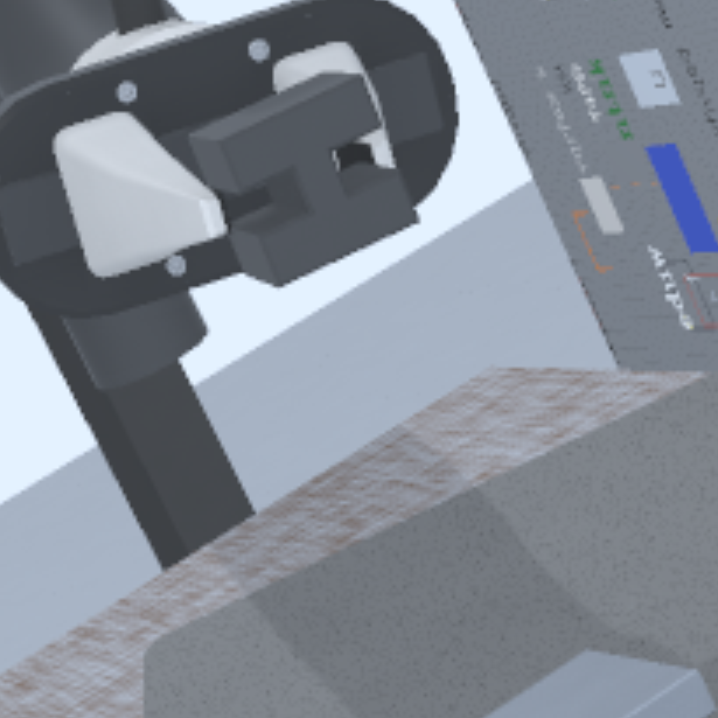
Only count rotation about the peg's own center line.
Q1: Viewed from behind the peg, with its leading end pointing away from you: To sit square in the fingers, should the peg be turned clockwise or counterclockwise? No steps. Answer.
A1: Counterclockwise
